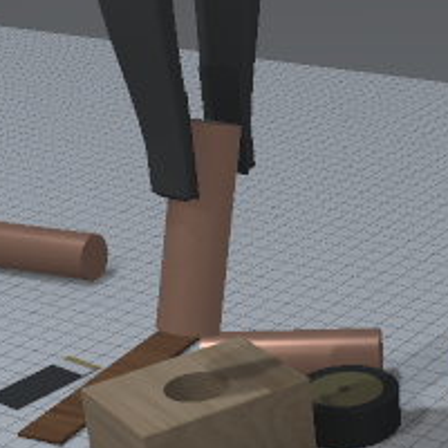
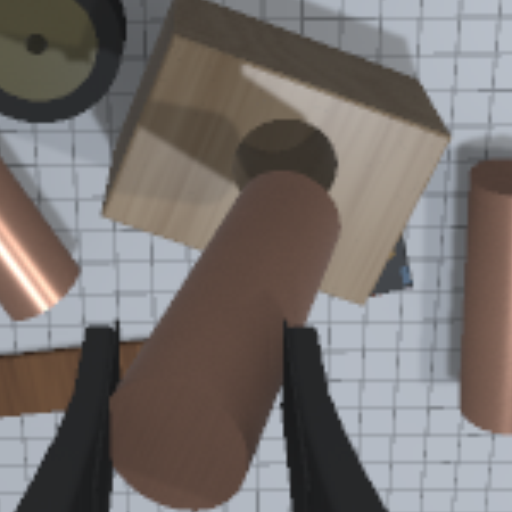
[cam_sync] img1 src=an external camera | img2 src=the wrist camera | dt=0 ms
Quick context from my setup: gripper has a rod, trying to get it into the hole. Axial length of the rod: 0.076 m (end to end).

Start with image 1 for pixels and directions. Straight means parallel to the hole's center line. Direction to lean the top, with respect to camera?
Toward the camera.

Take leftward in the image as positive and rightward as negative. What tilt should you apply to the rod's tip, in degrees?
-12.2°

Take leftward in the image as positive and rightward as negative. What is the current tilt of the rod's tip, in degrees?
12.2°

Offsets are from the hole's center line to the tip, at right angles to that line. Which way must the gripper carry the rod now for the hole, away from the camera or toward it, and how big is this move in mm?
Toward the camera, 2.4 mm.
